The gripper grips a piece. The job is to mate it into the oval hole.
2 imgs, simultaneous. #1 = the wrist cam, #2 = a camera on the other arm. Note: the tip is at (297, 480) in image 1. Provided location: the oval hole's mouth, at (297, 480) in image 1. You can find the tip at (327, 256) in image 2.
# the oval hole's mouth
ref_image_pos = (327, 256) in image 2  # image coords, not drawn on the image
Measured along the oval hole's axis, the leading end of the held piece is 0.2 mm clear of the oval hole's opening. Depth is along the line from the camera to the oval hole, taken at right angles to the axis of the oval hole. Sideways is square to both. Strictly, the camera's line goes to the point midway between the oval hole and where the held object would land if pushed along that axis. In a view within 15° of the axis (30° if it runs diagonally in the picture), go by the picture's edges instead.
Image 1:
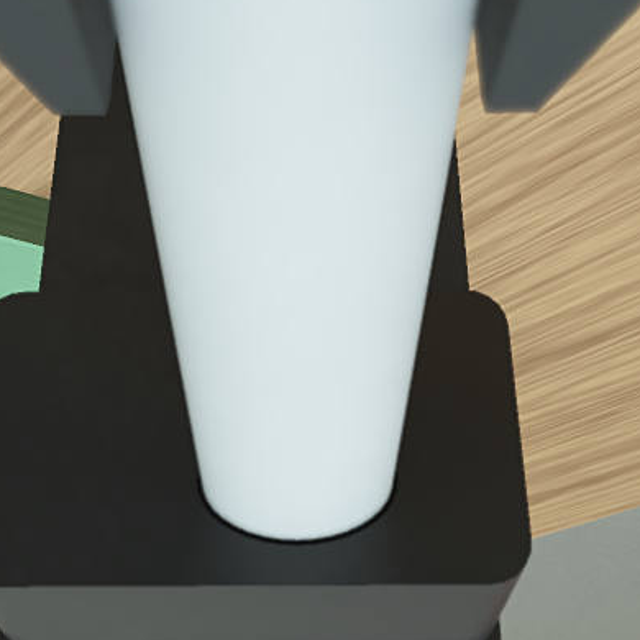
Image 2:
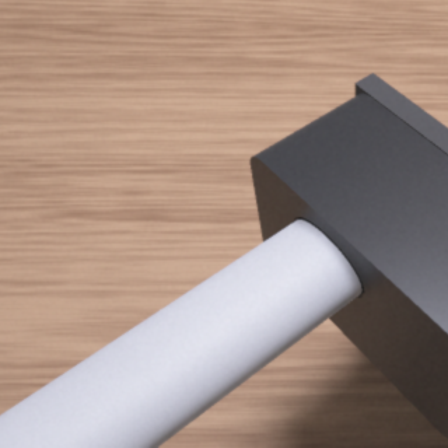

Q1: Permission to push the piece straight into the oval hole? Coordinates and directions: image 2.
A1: Yes. It's lined up and straight, so push it straight in.
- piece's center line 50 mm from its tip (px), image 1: (296, 340)
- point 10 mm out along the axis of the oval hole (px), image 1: (297, 457)
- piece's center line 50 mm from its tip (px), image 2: (174, 364)
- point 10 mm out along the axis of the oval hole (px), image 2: (300, 276)
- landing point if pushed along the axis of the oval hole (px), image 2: (327, 256)
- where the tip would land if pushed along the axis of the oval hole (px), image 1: (297, 481)
